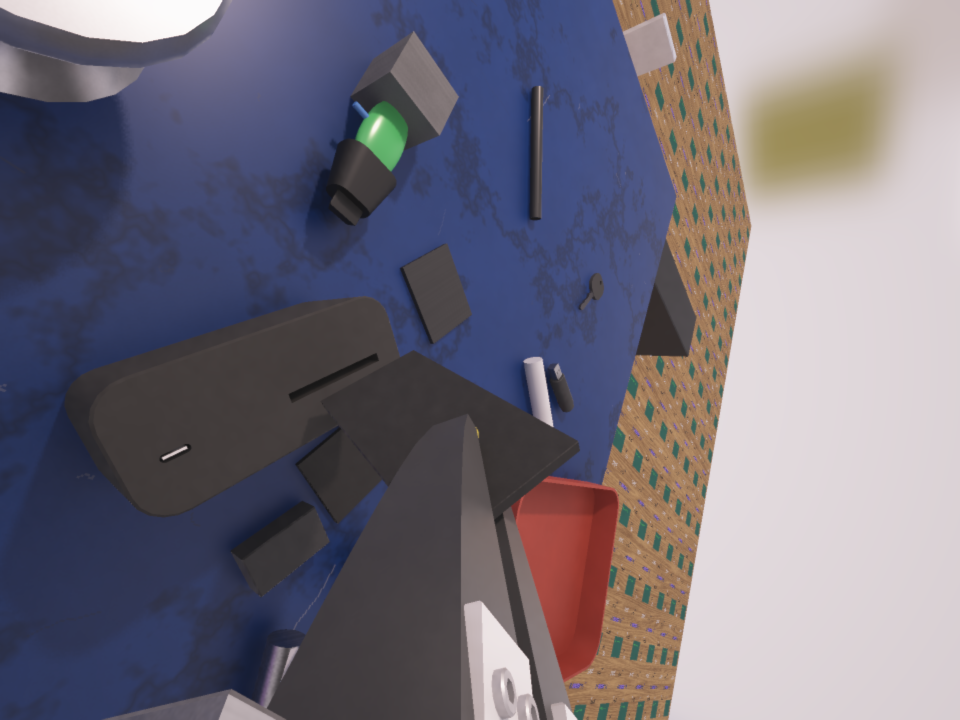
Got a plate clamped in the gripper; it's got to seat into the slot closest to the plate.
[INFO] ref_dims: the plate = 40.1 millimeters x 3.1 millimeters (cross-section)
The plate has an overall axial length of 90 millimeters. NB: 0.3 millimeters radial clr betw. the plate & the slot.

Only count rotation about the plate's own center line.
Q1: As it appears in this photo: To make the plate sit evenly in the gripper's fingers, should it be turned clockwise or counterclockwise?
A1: counterclockwise
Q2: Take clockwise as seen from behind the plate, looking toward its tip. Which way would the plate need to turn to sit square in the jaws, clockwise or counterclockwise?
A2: counterclockwise
